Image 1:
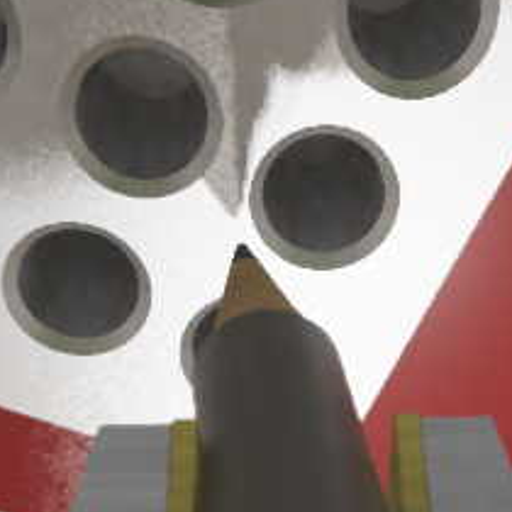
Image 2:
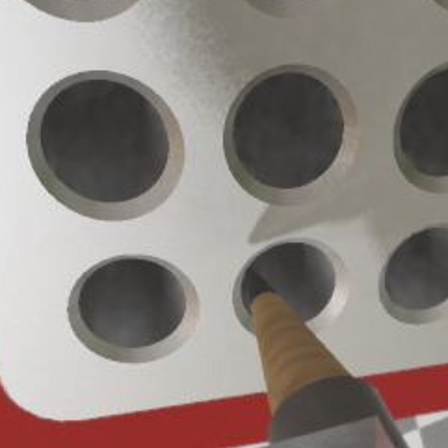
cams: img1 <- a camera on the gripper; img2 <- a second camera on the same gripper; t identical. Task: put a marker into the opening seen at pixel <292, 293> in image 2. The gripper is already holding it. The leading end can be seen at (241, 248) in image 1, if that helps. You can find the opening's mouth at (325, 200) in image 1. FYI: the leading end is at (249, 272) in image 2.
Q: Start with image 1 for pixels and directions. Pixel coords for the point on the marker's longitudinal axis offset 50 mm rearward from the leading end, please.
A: (282, 453)
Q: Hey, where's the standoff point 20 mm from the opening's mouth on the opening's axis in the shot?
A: (338, 264)
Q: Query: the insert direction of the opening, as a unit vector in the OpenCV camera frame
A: [-0.10, -0.62, 0.78]
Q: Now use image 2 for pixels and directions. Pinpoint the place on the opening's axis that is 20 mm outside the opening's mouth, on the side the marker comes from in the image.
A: (326, 364)
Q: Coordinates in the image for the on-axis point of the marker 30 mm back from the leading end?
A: (313, 397)
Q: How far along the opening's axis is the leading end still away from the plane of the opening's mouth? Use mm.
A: 5.9 mm
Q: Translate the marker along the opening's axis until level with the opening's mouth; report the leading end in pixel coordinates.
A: (240, 251)
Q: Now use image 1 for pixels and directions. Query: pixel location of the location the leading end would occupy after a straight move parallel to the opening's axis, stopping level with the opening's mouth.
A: (240, 230)
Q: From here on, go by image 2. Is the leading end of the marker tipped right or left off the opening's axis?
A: left
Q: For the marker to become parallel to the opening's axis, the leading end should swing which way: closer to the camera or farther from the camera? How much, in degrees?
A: farther, 3 deg
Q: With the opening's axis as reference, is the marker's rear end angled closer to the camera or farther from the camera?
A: farther
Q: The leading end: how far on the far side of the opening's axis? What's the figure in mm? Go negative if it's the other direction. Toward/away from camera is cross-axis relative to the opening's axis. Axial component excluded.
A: -11.5
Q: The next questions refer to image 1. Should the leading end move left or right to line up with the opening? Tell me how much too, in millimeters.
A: right, 12.2 mm
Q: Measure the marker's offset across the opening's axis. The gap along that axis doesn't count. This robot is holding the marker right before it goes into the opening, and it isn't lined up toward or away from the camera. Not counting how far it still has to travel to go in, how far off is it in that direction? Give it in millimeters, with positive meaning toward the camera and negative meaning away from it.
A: -2.7 mm
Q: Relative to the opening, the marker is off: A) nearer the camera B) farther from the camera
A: B
